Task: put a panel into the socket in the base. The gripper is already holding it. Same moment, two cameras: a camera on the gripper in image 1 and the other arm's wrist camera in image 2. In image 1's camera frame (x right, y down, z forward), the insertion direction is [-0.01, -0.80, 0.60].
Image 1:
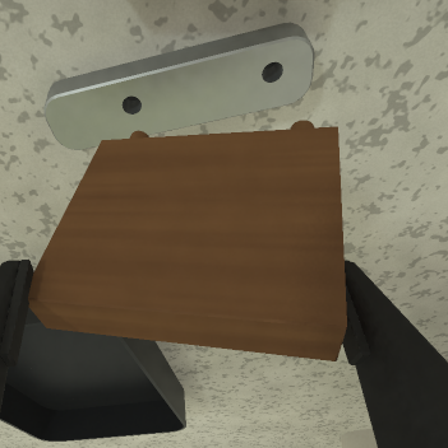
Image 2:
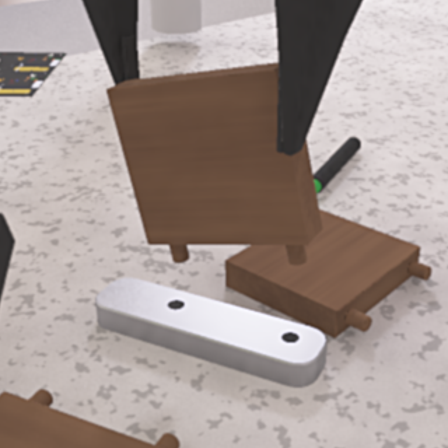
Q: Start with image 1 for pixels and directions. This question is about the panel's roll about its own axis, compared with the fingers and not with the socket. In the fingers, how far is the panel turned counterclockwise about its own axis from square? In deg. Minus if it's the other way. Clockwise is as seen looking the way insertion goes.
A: 14

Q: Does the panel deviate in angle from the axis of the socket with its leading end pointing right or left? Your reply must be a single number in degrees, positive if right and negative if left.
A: 14

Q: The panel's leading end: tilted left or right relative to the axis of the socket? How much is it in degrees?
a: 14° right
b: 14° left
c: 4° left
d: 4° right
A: a
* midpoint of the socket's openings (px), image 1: (199,89)
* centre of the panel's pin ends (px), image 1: (216,134)
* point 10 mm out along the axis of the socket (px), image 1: (202,106)
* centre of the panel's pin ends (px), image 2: (237,261)
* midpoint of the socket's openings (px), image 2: (231,320)
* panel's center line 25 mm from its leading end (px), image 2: (222,193)
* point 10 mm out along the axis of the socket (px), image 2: (231,297)
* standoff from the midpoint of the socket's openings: 25.7 mm
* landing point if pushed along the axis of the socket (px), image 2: (238,322)
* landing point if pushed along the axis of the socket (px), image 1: (207,87)

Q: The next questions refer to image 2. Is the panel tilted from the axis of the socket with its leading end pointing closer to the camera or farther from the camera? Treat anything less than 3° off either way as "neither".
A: closer

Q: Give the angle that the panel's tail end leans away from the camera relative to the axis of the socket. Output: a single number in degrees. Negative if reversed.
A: 9

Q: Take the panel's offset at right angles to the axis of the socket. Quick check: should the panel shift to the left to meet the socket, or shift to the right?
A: It should shift to the left.

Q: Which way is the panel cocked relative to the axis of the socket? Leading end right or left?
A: right

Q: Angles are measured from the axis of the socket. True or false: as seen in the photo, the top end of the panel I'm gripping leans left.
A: True
